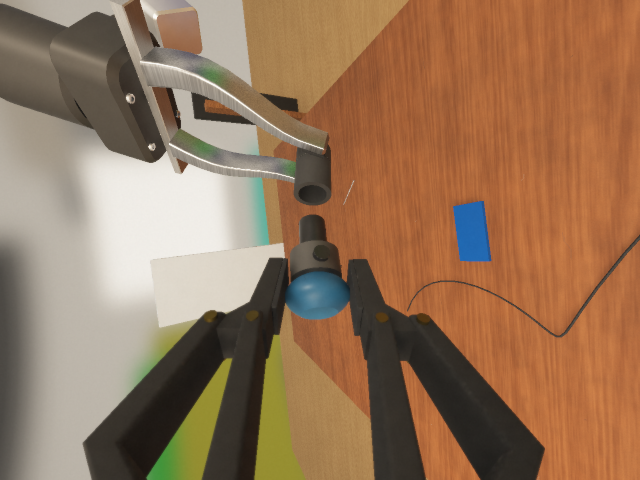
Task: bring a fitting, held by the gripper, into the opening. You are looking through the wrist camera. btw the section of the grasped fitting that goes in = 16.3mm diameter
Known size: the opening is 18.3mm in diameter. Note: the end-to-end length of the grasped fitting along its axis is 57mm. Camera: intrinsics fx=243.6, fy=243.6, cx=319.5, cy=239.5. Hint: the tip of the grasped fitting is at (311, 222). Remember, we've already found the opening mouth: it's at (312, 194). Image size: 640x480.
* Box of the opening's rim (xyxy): [298, 185, 326, 202]
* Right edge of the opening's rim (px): (326, 195)
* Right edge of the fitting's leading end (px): (324, 222)
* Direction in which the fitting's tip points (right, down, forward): [-0.08, -0.82, 0.56]
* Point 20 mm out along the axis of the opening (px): (311, 221)
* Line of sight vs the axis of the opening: 52 degrees
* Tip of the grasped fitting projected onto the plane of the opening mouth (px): (312, 198)
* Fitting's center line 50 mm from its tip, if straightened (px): (309, 303)
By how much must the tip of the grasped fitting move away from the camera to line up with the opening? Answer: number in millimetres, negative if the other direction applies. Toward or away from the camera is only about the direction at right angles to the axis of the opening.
-4
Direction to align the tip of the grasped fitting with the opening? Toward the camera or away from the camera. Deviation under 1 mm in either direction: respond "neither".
Toward
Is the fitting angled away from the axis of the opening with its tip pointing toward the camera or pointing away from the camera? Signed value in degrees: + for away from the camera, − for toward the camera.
7
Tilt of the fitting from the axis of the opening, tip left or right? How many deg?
Left, 5 degrees
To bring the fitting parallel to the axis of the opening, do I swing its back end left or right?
Left
